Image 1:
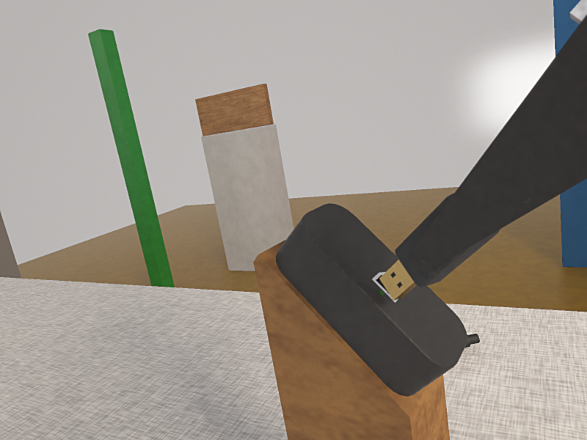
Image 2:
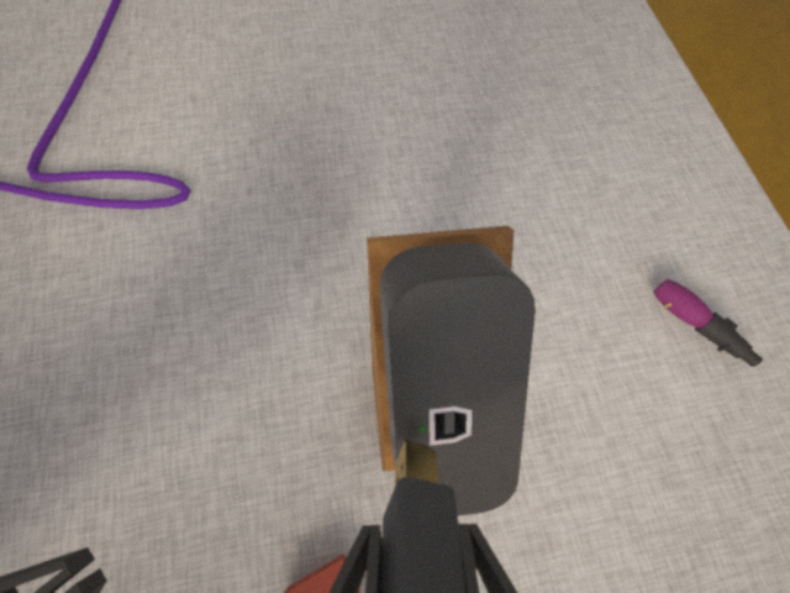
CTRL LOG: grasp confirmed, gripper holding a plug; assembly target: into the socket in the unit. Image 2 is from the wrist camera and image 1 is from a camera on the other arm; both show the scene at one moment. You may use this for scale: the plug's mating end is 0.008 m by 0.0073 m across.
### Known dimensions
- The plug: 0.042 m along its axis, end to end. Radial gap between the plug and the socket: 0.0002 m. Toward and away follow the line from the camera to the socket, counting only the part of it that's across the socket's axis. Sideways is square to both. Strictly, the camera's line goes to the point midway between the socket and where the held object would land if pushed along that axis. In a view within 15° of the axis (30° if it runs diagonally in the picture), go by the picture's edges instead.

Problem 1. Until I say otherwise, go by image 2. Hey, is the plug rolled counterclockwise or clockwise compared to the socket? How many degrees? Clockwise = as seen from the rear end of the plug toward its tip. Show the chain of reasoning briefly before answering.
Across its tip, its midline runs from [399, 452] to [431, 459]
Matched to the socket, that would run from [399, 456] to [432, 455]
So it's rolled about 19° clockwise
Answer: Clockwise, 19°

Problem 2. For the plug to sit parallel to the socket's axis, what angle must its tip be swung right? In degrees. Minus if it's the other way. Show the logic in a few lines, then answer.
Tip at [416, 455]
20 mm back along its center line: [419, 542]
If it were straight, that would be at [433, 540]
The difference has a component of 14.7 px left
At about 5.66 px/mm, that's 14.7 / 5.66 = 2.6 mm
Its rear end leans asin(2.6 / 20) = 7° that way, so its tip points right
Answer: -7

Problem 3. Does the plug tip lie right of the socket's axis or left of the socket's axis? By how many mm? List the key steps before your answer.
Tip at [416, 455], socket at [450, 425]
Gap along the axis ≈ 6.6 mm
Pushed straight in, it lands at [411, 434]
Its miss has a component of 40.1 px left
Scale that way ≈ 4.3 px/mm
Offset = 40.1 / 4.3 = 9.3 mm
Answer: Left, 9.3 mm
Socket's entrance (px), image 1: [389, 285]
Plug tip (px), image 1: [393, 287]
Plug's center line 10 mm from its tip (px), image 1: [412, 269]
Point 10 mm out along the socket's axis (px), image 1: [407, 267]
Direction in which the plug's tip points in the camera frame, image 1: [-0.41, 0.62, 0.67]
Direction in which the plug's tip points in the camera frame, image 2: [0.03, -0.43, 0.90]
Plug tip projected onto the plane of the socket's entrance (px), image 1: [381, 299]

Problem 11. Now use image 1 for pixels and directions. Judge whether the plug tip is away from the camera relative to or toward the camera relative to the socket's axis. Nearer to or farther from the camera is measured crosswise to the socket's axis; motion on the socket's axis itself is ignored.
Toward

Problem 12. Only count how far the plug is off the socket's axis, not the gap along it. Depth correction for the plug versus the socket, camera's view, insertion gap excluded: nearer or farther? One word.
farther
